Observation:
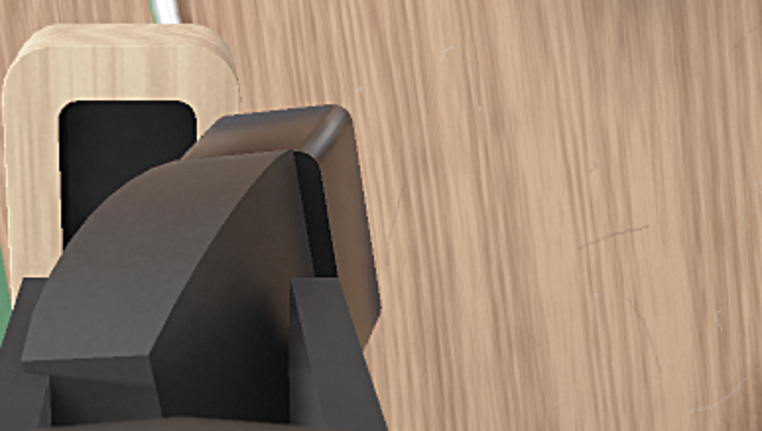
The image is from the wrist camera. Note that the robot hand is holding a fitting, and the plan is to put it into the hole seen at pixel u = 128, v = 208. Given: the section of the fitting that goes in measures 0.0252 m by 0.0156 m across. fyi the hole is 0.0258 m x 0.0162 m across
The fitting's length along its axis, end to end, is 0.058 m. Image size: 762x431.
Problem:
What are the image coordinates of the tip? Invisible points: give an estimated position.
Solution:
(299, 217)
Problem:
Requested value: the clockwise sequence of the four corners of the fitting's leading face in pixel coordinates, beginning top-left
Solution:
(215, 119), (349, 104), (382, 313), (254, 321)
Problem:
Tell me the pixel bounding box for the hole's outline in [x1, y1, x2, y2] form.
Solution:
[57, 100, 196, 310]
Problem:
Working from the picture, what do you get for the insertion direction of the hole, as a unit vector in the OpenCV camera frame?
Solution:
[-0.01, -0.37, 0.93]
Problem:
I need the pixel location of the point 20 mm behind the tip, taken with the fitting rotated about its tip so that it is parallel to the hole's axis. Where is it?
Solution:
(316, 274)
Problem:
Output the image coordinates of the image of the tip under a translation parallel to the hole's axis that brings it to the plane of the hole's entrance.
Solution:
(290, 184)
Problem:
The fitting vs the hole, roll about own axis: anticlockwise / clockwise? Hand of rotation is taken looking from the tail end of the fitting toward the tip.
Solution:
Anticlockwise
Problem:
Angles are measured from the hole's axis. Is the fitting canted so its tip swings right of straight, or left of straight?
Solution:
Right
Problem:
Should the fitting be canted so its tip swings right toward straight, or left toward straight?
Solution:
Left
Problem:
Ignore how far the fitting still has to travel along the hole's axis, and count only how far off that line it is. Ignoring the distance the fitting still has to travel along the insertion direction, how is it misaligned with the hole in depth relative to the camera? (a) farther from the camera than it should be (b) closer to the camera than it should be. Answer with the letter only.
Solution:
b
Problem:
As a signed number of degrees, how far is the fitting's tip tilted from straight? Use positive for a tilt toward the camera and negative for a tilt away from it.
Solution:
+5°
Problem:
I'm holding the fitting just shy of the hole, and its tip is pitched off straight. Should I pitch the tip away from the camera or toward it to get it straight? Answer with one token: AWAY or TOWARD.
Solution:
AWAY
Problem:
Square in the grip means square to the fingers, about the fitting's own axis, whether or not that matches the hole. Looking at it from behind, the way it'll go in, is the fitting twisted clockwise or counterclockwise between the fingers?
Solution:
counterclockwise
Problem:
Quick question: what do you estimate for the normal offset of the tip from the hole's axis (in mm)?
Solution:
19.4
